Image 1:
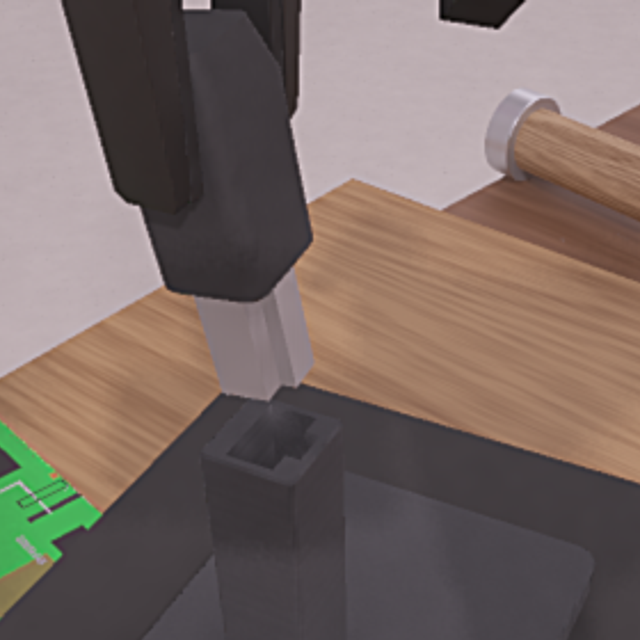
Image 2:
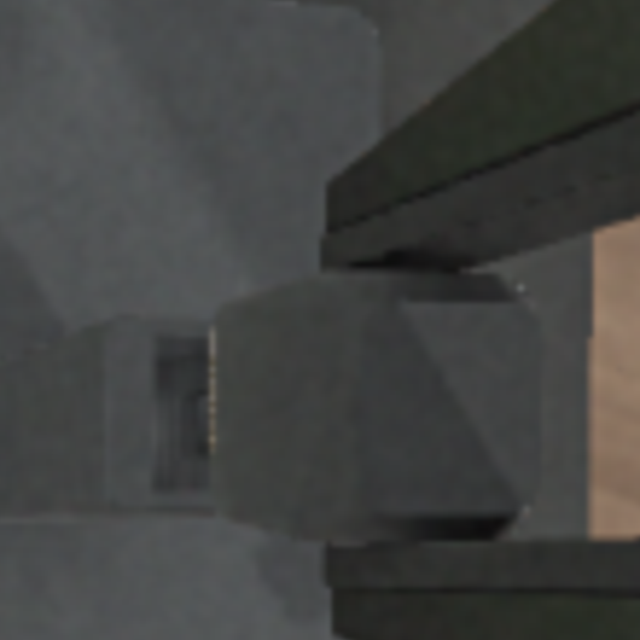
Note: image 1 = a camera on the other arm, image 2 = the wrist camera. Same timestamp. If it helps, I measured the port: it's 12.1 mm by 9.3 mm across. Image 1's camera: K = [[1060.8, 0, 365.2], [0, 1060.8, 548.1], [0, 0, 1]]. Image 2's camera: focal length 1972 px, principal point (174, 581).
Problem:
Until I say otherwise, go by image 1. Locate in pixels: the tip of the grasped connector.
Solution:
(267, 370)

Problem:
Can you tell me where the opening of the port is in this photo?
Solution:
(272, 436)

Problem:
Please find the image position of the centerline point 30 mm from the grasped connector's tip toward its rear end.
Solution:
(208, 140)

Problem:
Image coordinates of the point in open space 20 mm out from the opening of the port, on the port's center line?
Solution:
(262, 305)

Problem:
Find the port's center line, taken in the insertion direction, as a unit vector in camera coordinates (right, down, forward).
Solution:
[0.00, 0.71, 0.70]

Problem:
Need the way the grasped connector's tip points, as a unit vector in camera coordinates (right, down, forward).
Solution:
[0.14, 0.69, 0.71]

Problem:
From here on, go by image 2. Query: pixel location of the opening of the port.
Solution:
(195, 414)

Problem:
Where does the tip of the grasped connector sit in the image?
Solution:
(253, 411)

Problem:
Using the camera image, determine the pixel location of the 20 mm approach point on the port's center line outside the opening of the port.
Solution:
(296, 393)

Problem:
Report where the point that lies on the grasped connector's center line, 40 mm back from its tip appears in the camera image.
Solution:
(443, 408)

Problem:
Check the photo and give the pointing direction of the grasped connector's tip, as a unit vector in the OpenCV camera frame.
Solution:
[-0.21, -0.08, 0.97]

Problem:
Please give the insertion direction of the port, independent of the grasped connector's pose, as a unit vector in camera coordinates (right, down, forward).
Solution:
[-0.33, -0.01, 0.94]

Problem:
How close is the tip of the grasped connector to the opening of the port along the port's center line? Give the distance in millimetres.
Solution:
11 mm

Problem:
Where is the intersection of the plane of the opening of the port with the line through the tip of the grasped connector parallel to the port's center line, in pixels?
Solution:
(201, 421)

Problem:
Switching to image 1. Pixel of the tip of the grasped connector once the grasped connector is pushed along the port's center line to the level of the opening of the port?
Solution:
(273, 439)

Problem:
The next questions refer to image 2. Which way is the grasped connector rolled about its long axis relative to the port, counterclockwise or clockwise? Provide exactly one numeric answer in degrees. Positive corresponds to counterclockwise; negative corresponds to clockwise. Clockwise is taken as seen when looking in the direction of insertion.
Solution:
1

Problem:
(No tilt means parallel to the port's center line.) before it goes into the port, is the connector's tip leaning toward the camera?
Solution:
no

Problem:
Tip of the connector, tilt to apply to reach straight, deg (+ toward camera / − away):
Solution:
8°

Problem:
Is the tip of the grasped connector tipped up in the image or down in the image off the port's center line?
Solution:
up

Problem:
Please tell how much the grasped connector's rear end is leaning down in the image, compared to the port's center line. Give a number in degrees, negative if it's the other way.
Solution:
3
